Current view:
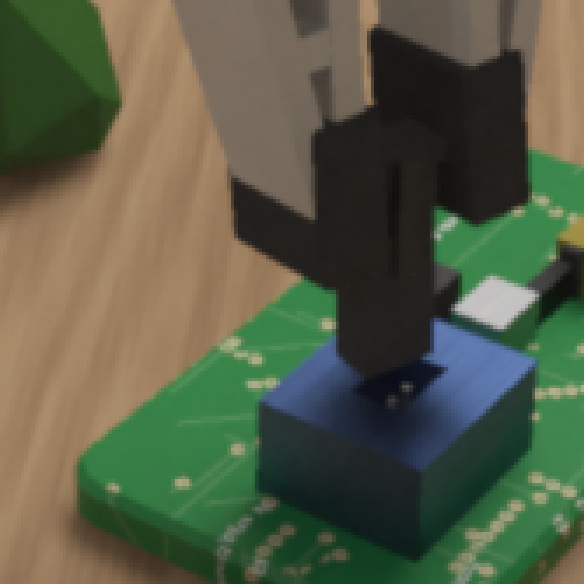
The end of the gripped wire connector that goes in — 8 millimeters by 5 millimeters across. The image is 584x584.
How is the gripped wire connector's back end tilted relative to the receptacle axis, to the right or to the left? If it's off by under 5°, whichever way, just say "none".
none
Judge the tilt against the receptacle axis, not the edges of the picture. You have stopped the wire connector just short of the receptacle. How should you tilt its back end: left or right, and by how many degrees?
Right, 2°
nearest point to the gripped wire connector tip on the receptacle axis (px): (400, 363)
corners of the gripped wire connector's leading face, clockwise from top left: (335, 357), (404, 330), (433, 355), (364, 382)
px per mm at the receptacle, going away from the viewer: 6.2
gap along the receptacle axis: 1.9 mm
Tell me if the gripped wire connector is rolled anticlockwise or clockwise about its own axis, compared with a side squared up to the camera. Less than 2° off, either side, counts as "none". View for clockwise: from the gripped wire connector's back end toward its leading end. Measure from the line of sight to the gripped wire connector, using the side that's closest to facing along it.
anticlockwise
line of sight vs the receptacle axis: 55°
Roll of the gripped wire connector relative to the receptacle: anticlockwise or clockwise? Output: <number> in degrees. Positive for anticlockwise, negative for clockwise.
-23
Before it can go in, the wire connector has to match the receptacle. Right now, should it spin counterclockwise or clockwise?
counterclockwise
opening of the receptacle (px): (400, 379)
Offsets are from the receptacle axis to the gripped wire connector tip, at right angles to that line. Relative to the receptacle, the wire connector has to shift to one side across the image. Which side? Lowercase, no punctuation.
right
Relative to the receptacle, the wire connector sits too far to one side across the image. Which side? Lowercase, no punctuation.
left
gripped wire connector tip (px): (384, 356)
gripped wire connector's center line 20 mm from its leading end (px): (386, 173)
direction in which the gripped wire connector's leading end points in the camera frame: [-0.01, 0.94, 0.35]
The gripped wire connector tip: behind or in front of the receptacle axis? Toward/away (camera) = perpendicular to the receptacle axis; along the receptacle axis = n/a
behind
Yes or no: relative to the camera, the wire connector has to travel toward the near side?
Yes
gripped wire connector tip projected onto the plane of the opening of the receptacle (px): (383, 372)
